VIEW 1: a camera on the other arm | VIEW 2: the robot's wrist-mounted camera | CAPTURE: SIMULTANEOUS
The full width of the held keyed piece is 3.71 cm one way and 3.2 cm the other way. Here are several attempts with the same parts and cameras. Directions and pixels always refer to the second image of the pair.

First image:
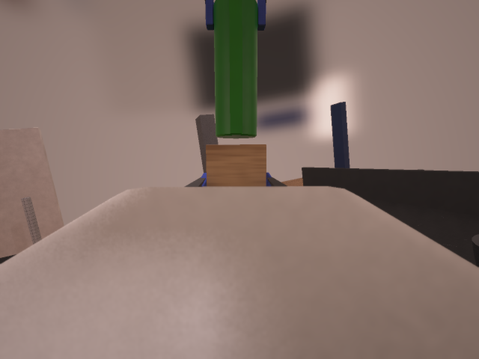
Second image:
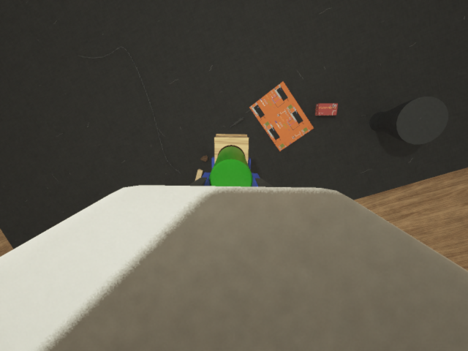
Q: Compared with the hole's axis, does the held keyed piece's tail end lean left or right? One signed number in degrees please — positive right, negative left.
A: 0
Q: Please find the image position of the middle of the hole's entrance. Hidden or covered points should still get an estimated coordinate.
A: x=231, y=159
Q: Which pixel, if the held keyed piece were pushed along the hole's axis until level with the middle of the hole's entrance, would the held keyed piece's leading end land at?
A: x=231, y=159

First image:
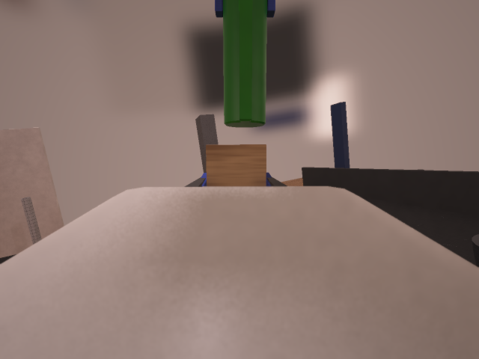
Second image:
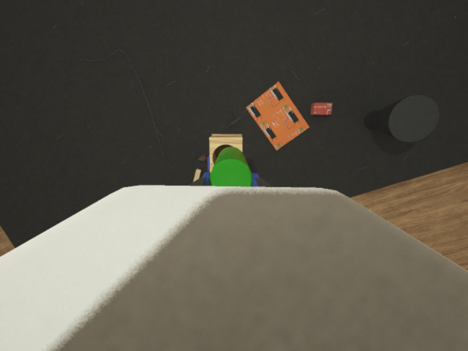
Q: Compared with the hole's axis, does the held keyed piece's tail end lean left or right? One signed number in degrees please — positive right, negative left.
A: 0
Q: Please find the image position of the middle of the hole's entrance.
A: x=225, y=158
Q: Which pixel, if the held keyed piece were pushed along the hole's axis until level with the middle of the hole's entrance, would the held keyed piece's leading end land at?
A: x=231, y=158

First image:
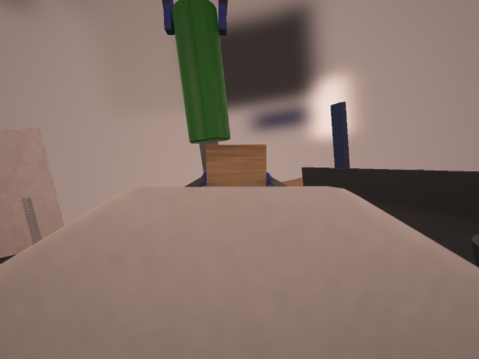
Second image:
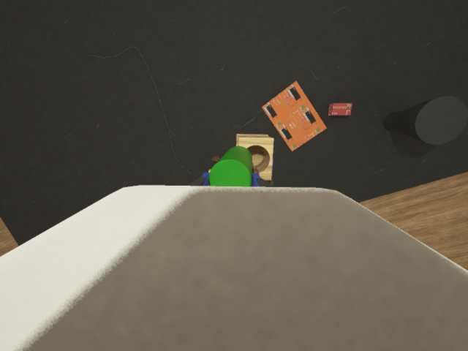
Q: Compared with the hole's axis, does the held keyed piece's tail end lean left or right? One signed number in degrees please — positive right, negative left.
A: -6
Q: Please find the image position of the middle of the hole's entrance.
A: x=255, y=159
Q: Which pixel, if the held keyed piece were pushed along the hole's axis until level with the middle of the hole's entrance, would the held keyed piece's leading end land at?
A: x=238, y=159

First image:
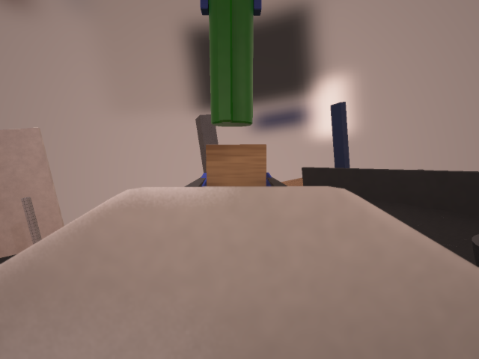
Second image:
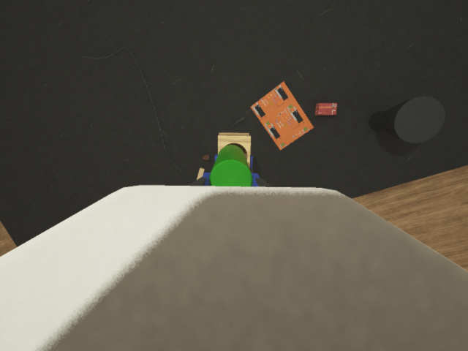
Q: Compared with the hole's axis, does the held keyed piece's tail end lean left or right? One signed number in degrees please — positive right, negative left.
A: 0
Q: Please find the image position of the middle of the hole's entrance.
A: x=233, y=156
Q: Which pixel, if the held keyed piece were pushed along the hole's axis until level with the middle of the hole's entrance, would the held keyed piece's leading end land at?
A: x=231, y=156
